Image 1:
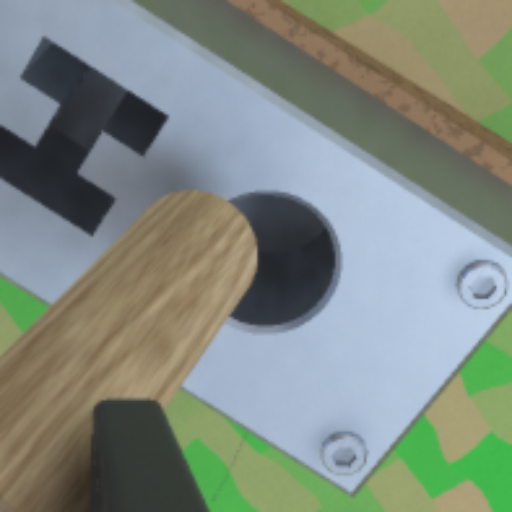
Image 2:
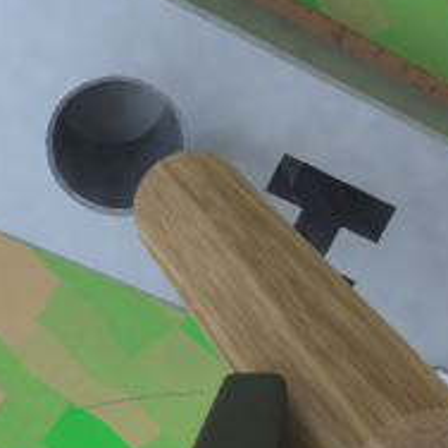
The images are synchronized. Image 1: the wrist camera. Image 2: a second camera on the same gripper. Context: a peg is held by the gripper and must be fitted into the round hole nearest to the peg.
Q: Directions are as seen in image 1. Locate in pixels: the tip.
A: (193, 253)

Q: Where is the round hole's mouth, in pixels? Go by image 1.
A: (265, 264)

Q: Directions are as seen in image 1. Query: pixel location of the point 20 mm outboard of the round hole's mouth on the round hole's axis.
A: (256, 317)

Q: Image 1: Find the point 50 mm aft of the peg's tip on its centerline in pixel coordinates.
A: (59, 415)

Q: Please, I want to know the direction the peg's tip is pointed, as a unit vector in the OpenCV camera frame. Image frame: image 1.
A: [0.37, -0.44, 0.82]

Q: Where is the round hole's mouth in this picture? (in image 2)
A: (119, 147)

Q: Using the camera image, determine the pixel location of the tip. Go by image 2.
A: (192, 209)

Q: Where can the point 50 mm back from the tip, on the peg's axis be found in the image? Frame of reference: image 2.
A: (316, 361)

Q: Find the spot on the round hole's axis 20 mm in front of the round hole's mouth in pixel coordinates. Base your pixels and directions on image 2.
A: (126, 195)

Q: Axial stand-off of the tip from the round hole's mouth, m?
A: 0.0128 m

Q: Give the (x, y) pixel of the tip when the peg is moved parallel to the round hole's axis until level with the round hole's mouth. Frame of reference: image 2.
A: (183, 179)

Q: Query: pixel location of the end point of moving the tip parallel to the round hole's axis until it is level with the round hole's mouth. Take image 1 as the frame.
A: (202, 222)

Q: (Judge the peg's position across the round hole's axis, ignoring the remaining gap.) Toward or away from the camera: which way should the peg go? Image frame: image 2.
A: Toward the camera

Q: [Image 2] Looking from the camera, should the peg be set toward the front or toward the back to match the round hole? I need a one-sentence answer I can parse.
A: It should be set toward the front.

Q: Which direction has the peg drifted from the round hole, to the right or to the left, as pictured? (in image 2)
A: It has drifted to the right.

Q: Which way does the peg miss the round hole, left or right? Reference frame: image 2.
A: right

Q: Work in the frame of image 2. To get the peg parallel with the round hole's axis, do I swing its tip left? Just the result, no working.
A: no

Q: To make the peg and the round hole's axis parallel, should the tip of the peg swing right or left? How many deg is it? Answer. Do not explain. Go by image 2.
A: right, 9°

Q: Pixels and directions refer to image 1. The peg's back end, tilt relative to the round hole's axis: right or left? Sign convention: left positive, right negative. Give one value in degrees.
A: 9

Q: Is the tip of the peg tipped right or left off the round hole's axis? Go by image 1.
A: right
